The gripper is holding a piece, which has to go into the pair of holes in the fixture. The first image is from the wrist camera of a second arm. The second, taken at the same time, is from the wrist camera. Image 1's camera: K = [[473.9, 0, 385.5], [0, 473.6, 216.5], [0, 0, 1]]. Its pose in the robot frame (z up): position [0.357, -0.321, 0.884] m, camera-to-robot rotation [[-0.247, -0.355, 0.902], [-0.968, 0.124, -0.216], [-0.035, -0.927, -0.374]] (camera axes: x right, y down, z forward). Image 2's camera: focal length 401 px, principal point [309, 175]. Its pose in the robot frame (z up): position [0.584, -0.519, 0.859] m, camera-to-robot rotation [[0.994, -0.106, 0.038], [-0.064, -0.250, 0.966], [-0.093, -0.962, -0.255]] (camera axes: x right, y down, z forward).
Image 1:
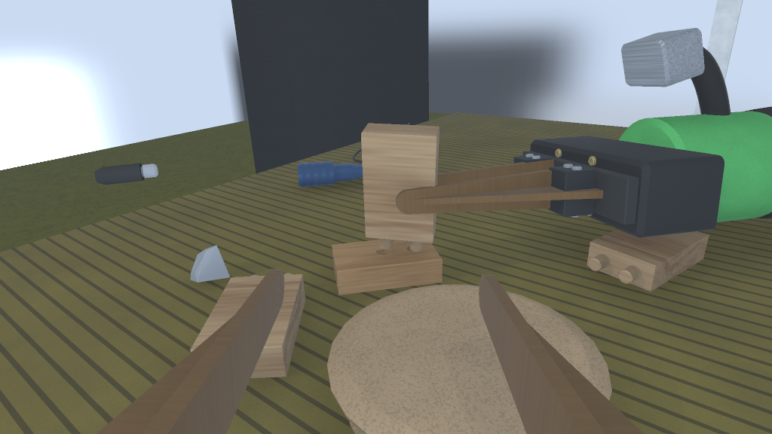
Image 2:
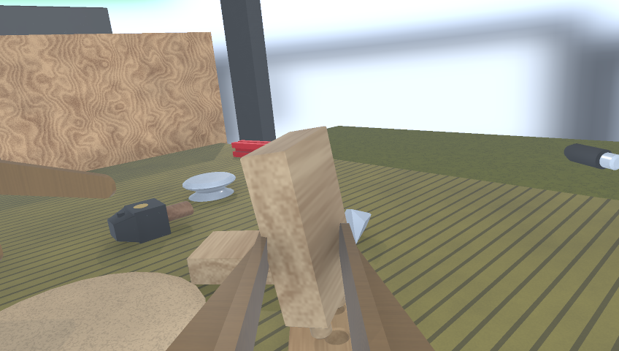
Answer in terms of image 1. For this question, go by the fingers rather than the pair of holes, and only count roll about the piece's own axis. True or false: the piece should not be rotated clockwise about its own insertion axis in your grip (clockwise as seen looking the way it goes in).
True
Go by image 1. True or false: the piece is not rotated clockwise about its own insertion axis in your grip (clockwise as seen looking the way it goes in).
False
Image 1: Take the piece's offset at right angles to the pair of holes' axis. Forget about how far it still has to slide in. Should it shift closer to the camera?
No
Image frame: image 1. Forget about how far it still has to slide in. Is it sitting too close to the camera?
Yes
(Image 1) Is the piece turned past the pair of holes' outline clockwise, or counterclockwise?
clockwise
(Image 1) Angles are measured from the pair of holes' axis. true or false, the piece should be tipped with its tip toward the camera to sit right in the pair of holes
true
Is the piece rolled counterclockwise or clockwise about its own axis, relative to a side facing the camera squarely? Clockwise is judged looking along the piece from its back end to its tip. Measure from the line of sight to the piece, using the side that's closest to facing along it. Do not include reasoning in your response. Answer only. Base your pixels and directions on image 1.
Clockwise
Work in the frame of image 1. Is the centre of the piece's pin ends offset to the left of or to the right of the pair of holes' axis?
Right
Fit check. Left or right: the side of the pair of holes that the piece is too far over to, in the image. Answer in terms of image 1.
Right
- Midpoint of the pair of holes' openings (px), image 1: [399, 249]
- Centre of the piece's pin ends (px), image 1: [401, 247]
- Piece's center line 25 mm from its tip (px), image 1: [401, 208]
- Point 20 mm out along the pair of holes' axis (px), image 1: [398, 217]
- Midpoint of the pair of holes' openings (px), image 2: [335, 321]
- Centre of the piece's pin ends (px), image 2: [329, 317]
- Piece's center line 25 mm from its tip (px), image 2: [315, 259]
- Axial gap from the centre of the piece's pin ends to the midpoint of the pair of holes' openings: 2.2 mm
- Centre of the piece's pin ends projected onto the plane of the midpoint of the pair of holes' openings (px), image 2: [330, 322]
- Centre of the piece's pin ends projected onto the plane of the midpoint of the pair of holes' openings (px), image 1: [401, 250]
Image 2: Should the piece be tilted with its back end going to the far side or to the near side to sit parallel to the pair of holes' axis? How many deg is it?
Near side, 0.4°
